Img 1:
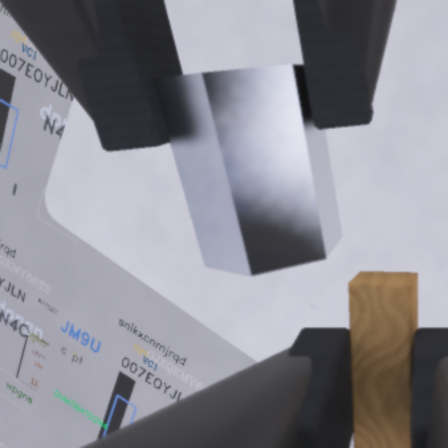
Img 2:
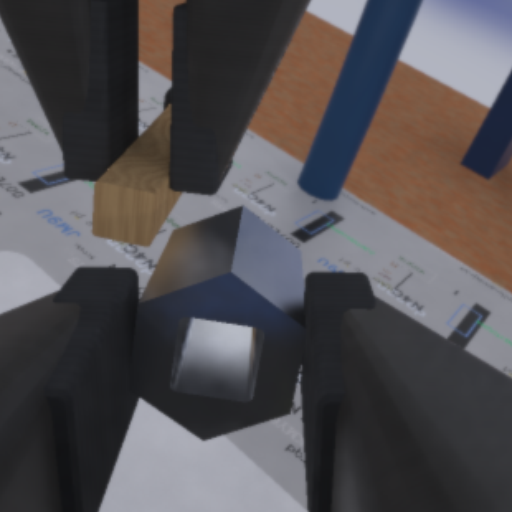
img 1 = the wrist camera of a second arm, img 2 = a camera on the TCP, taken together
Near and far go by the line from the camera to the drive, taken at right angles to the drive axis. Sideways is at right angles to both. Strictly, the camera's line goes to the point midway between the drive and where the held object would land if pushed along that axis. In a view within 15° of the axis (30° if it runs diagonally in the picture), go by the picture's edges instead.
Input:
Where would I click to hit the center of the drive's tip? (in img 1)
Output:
(384, 277)
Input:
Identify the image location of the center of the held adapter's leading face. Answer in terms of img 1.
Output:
(277, 252)
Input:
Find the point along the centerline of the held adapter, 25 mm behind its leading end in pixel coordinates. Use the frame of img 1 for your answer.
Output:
(240, 86)
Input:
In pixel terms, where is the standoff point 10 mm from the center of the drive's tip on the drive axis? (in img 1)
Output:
(383, 211)
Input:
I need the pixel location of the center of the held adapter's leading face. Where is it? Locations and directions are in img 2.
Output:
(232, 273)
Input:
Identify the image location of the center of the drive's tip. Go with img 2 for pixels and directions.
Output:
(122, 215)
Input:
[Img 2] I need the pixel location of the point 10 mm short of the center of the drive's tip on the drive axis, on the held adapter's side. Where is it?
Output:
(100, 244)
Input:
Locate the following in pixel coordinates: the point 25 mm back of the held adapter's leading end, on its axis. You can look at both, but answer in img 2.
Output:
(218, 352)
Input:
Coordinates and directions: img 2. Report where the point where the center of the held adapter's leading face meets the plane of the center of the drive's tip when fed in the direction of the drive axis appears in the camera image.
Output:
(235, 265)
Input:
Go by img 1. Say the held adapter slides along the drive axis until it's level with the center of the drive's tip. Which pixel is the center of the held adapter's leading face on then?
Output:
(278, 268)
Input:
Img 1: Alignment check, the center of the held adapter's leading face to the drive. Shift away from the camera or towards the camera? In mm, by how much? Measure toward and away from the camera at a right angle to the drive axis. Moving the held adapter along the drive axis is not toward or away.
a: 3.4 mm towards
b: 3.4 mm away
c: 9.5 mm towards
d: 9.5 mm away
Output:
c
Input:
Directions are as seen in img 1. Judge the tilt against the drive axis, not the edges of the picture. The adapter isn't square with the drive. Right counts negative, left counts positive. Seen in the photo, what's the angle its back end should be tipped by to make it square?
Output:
-7°
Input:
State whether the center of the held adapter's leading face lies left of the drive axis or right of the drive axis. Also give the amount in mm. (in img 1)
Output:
left, 16.5 mm
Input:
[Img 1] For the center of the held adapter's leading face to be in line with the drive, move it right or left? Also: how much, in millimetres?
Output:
right, 16.5 mm
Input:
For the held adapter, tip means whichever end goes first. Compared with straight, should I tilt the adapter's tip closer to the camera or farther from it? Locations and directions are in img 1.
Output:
Closer to the camera.
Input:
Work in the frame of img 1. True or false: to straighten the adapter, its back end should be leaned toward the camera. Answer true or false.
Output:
false
